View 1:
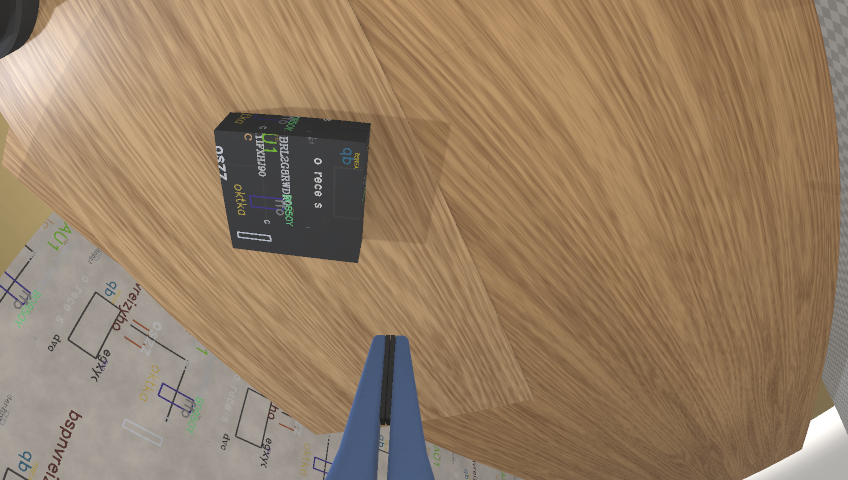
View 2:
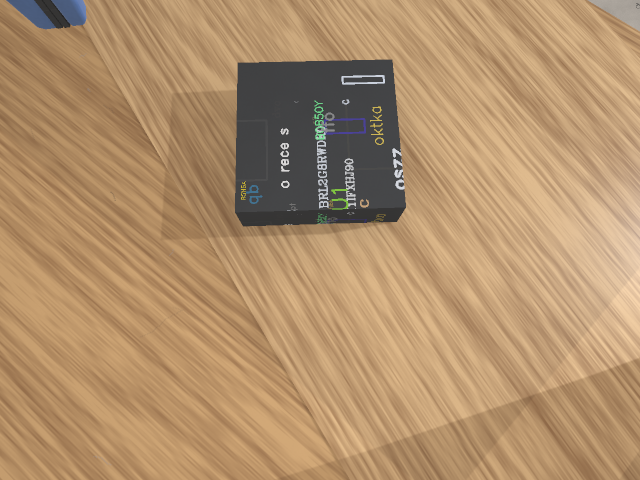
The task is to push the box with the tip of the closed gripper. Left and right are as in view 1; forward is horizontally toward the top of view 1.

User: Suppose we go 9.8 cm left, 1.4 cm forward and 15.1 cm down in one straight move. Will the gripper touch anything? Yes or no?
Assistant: Yes
